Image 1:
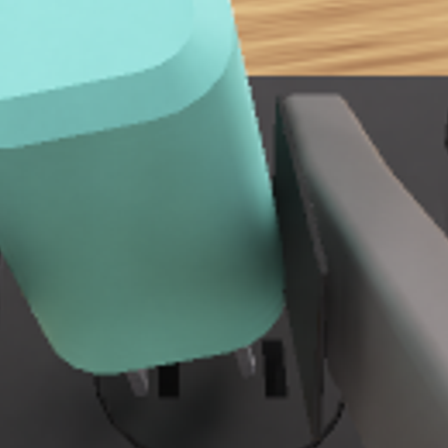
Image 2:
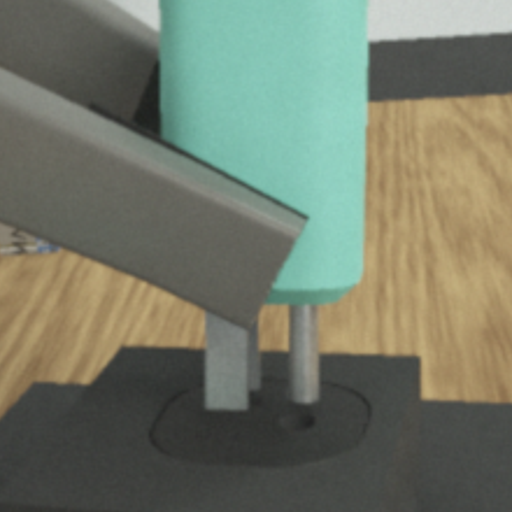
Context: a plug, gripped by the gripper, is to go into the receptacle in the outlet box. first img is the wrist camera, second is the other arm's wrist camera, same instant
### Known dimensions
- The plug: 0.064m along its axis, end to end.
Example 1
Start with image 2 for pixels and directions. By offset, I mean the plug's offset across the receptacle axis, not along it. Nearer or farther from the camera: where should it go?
nearer
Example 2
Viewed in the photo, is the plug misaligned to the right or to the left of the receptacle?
Right
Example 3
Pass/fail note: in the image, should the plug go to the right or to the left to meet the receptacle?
To the left
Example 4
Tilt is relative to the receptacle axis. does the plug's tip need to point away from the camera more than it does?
yes
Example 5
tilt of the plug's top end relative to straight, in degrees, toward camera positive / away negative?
-11°
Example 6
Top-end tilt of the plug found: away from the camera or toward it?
The top end is tilted 11° away from the camera.
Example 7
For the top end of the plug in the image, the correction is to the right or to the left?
left
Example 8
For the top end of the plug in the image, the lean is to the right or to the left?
right
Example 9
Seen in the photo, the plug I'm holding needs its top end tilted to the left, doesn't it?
Yes
